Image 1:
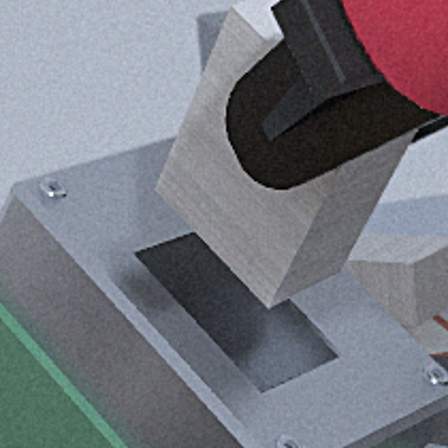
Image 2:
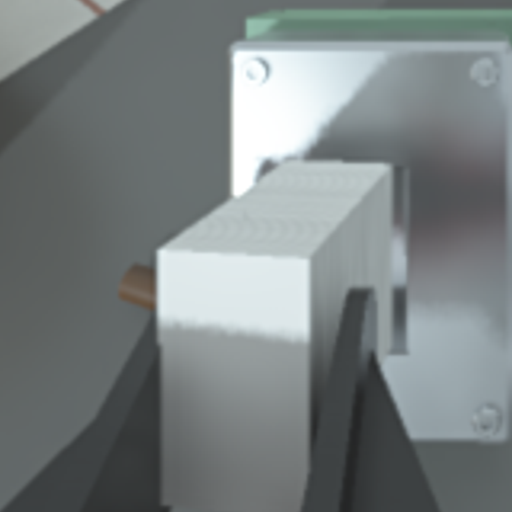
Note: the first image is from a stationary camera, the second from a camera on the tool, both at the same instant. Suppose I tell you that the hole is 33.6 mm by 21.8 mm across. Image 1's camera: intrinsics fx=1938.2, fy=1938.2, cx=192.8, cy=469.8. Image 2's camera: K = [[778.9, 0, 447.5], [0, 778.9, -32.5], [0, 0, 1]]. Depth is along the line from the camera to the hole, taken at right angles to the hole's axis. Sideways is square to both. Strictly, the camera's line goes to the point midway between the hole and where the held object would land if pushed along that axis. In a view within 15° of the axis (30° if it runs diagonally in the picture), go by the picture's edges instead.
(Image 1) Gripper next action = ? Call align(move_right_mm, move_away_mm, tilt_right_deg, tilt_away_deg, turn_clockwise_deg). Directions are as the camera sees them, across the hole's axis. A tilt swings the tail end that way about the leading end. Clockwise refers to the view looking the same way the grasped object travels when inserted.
align(5.4, -3.4, 4, 7, 0)
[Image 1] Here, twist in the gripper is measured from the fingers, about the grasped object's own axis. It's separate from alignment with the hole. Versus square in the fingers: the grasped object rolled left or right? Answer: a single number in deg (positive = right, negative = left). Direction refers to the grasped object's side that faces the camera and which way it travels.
0
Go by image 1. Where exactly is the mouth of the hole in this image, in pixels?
[239, 304]
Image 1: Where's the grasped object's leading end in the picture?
[247, 230]
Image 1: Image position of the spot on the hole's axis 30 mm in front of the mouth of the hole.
[314, 181]
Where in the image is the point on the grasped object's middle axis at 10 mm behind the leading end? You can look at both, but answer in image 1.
[266, 190]
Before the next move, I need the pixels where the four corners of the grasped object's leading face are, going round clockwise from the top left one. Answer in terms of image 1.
[154, 189], [228, 157], [339, 272], [268, 308]
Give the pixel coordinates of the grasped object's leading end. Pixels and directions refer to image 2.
[339, 251]
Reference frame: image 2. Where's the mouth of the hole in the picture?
[345, 260]
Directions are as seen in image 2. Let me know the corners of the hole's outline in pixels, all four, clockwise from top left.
[286, 169], [404, 169], [405, 352], [287, 350]
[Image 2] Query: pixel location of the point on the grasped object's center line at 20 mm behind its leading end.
[297, 303]
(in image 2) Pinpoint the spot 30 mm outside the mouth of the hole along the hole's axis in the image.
[313, 341]
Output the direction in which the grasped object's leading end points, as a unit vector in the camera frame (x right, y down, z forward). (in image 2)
[0.16, -0.01, 0.99]
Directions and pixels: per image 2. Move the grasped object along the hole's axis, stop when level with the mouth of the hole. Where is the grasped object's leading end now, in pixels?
[350, 226]
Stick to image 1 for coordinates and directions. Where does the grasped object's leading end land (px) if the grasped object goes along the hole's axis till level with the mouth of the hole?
[219, 279]
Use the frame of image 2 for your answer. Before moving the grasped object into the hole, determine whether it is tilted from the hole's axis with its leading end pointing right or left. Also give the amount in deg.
7 degrees right
